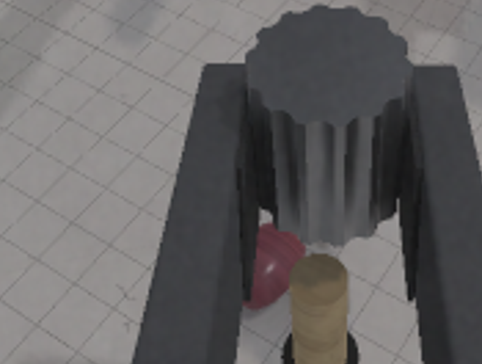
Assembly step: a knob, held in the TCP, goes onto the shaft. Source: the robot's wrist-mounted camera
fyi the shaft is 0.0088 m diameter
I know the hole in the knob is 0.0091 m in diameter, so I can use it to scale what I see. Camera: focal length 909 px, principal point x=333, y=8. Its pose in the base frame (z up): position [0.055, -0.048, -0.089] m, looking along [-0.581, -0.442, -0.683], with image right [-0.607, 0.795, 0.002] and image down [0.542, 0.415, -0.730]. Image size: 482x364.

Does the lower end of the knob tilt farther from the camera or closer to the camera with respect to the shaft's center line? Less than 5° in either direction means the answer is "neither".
neither

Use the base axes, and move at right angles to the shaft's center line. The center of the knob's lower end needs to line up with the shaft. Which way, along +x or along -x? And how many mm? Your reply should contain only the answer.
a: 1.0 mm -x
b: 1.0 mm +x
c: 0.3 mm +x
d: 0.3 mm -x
b

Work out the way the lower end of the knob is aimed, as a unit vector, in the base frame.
[0.00, 0.00, -1.00]

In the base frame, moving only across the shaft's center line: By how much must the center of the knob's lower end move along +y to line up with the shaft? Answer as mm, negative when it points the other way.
-1.2

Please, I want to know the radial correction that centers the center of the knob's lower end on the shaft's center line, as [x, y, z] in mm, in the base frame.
[1.0, -1.2, 0.0]

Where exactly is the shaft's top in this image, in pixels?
x=318, y=279

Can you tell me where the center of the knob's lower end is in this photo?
x=329, y=183

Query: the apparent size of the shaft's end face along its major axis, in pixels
59 px

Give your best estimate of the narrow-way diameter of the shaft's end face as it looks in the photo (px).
53 px

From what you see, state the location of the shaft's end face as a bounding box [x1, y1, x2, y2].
[289, 253, 348, 306]

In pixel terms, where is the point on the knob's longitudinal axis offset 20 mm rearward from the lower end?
x=328, y=79

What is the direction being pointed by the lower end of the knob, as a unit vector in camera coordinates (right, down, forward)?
[0.00, 0.73, 0.68]

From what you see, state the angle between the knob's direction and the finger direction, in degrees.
75°

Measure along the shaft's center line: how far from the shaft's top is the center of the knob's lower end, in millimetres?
23.7 mm

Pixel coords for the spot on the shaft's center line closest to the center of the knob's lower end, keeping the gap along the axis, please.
x=317, y=183

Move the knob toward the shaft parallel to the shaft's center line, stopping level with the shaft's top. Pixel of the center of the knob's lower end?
x=329, y=279
